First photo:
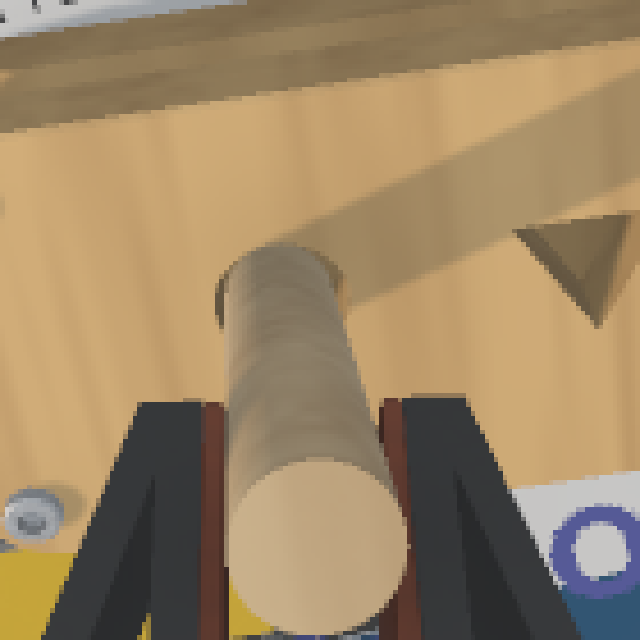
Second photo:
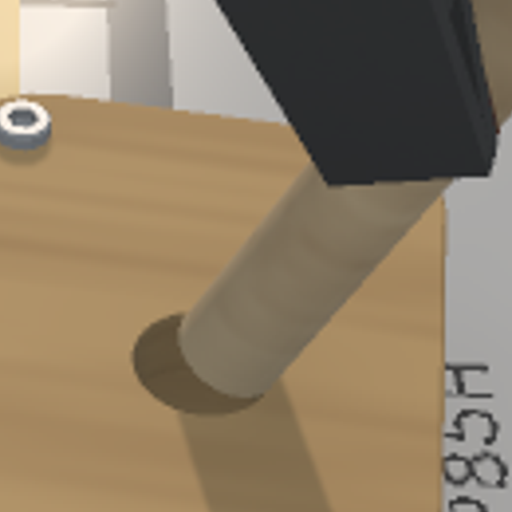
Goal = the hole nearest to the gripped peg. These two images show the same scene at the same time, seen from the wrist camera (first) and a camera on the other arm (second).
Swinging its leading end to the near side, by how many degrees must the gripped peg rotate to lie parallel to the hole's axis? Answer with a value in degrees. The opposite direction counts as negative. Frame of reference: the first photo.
+21
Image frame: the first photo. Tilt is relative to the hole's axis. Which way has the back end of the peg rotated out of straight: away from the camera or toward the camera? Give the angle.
Toward the camera, 21°
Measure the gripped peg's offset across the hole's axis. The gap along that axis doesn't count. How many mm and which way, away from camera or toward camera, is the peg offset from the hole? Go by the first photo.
1.7 mm toward the camera.
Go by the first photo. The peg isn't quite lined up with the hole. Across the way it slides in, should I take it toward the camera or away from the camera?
away
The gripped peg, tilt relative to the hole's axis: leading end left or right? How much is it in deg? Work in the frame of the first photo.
2° left
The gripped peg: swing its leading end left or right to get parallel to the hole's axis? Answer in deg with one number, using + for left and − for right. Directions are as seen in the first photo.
-2
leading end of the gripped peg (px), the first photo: [278, 296]
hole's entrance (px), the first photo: [282, 302]
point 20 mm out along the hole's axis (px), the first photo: [292, 492]
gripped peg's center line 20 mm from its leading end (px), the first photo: [291, 382]
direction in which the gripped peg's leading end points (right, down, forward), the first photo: [-0.07, -0.08, 0.99]
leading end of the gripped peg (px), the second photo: [228, 350]
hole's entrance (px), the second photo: [202, 362]
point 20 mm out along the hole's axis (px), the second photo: [235, 159]
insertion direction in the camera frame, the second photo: [-0.02, 0.73, 0.69]
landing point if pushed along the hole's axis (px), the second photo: [226, 365]
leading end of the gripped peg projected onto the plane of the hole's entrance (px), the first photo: [278, 284]
